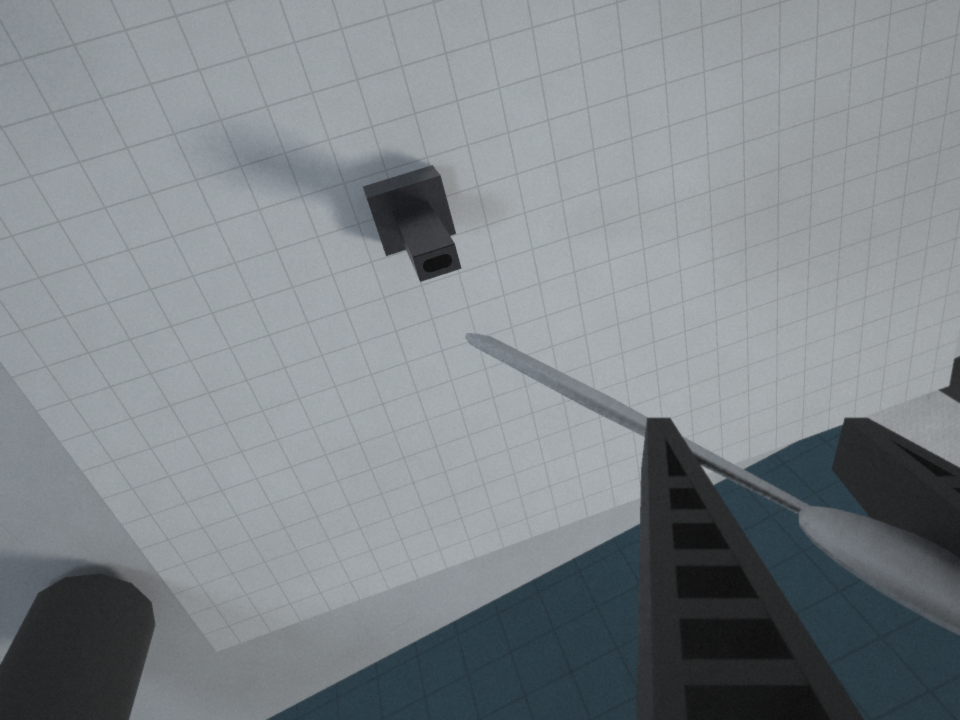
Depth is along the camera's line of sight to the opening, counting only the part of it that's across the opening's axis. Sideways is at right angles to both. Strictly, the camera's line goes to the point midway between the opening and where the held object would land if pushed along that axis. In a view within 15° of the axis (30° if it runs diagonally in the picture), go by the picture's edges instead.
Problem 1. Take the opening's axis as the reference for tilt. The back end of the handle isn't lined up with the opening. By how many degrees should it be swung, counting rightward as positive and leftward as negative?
-21°

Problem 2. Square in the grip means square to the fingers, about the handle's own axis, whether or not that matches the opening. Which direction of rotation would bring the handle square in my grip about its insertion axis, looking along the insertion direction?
Counterclockwise

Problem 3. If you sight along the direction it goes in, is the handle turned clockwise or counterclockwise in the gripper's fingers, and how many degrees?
Clockwise, 16 degrees

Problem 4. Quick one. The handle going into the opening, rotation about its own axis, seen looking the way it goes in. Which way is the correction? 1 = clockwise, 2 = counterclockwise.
2

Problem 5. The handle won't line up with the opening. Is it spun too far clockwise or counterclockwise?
It's spun 32° too far clockwise.

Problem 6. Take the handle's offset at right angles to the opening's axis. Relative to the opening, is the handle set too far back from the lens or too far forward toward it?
Too far back from the lens, 2.3 mm.
